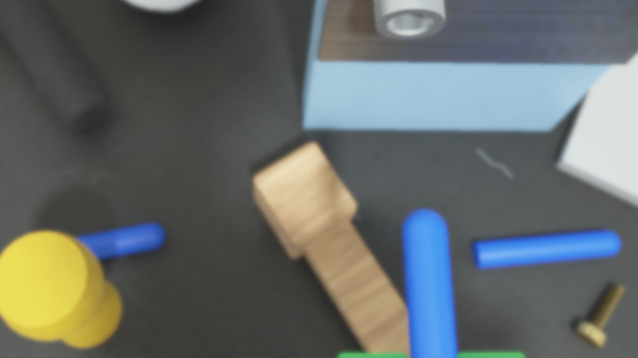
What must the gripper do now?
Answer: It's lined up and straight, so slide it straight in.
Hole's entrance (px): (410, 24)
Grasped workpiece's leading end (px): (423, 210)
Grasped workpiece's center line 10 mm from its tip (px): (428, 279)
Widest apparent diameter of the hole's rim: 41 px
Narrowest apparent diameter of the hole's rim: 18 px
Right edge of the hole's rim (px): (430, 23)
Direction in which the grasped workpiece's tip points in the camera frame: [-0.01, -0.91, 0.41]
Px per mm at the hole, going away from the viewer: 2.7
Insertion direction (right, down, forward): [-0.01, -0.91, 0.41]
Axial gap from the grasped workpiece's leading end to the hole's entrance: 31.1 mm
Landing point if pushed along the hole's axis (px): (410, 24)
